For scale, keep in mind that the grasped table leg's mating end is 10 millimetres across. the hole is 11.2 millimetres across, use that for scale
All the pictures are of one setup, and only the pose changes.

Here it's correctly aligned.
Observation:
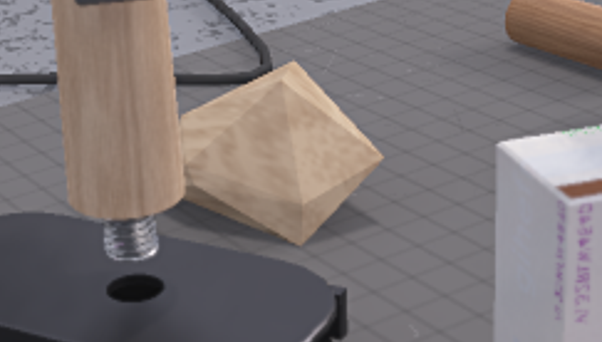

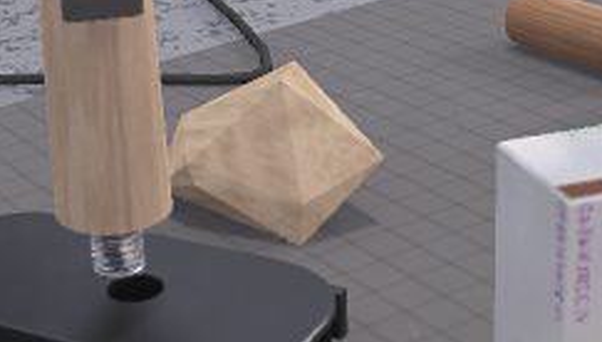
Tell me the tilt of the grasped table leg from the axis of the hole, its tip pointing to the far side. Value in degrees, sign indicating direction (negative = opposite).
-1
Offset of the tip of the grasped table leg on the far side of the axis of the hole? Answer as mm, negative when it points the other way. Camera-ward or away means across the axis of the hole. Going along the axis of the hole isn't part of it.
-0.1
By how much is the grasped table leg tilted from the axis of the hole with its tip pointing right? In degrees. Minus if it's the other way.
0
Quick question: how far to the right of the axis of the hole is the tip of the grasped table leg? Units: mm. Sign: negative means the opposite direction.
-2.7
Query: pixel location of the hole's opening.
[135, 288]
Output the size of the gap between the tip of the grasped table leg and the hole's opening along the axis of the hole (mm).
4.9 mm
